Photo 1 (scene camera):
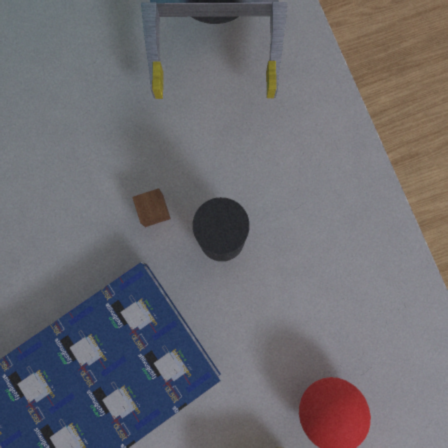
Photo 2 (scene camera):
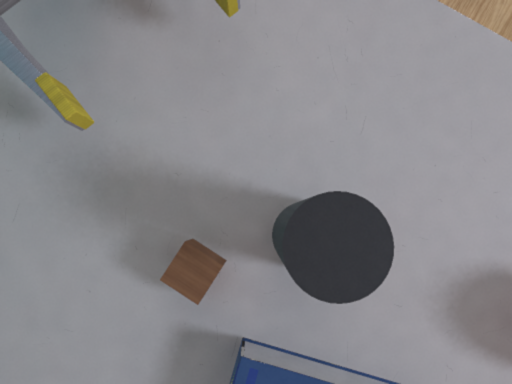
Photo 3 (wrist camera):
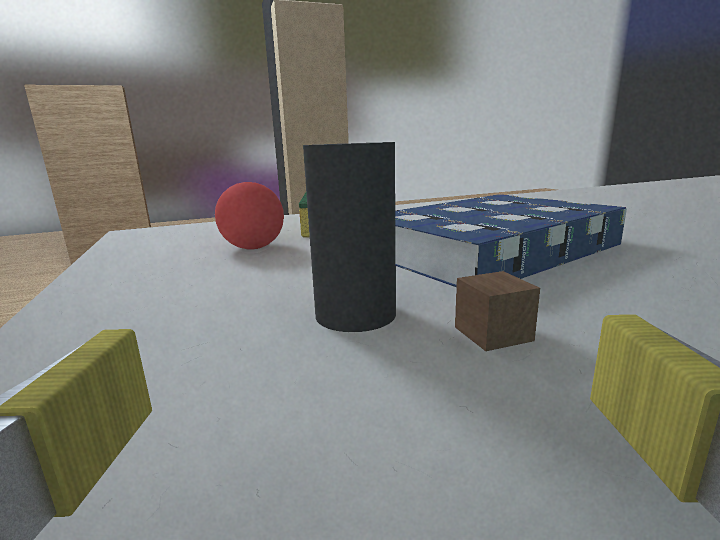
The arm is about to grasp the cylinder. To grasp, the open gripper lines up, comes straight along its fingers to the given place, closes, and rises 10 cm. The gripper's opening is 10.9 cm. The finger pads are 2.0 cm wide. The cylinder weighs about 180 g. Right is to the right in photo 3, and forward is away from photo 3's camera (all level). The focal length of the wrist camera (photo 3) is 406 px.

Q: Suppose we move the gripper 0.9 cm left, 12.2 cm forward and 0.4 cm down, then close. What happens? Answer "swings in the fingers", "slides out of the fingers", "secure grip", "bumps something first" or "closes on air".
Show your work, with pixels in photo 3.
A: Open fingertips: (246, 254) and (450, 247)
Their height above the table: 4.6 cm
Way in: clear.
The fingers overlap it by 0.3 cm from their tips.
They meet a corner or a slope.
That's too steep for friction to hold.
Answer: slides out of the fingers
